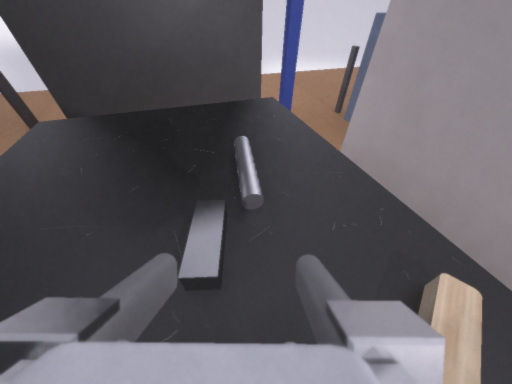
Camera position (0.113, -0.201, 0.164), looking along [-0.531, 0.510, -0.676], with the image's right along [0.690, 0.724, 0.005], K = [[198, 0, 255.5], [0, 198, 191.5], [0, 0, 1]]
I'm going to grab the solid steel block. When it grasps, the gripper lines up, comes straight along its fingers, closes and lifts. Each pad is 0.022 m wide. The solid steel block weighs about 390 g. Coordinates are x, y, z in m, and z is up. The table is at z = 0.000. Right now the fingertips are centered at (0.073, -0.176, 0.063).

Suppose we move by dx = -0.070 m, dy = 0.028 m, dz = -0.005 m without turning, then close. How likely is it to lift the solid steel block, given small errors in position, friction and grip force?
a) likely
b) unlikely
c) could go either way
b

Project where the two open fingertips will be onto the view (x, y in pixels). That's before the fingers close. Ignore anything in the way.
(169, 190) and (246, 190)

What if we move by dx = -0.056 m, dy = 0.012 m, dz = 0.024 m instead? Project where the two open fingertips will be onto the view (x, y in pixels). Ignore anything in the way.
(141, 177) and (240, 177)

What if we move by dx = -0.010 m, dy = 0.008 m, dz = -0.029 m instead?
(192, 275) and (285, 276)

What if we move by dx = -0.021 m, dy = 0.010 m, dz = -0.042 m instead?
(192, 270) and (274, 271)

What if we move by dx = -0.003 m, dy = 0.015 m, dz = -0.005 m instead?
(200, 256) and (305, 257)
